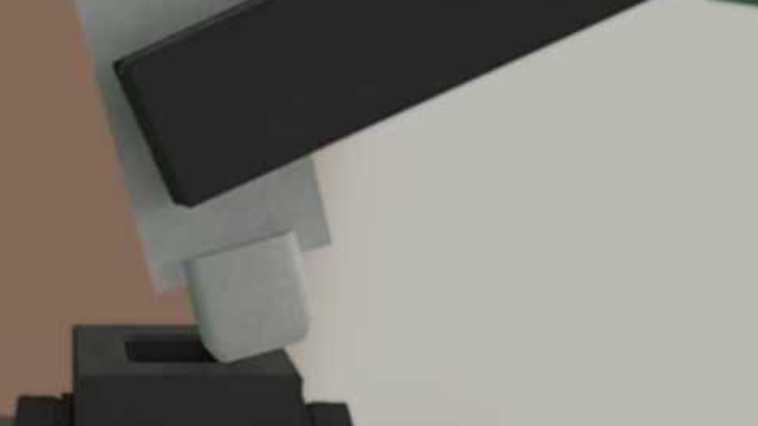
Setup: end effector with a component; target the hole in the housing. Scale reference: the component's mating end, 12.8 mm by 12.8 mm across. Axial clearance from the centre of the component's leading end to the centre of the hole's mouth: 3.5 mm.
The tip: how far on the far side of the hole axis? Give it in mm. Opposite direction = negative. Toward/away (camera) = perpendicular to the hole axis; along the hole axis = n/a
-8
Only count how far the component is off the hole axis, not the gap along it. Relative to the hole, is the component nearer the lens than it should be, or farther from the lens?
Nearer
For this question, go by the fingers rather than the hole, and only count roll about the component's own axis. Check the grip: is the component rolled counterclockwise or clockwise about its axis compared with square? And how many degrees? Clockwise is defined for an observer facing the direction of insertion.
clockwise, 1.3°
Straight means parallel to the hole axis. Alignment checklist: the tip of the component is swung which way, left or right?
right
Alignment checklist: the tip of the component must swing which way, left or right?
left
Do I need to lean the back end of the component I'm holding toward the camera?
No.
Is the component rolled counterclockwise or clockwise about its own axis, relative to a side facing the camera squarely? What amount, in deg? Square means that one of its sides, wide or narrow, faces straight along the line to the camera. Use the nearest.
counterclockwise, 3.7°
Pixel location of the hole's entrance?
(180, 347)
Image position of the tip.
(258, 337)
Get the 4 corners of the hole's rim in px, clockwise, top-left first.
(123, 335), (228, 335), (241, 361), (128, 361)
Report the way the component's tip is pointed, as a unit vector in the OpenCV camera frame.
[0.26, 0.91, 0.32]
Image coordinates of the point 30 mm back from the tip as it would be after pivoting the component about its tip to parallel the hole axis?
(266, 76)
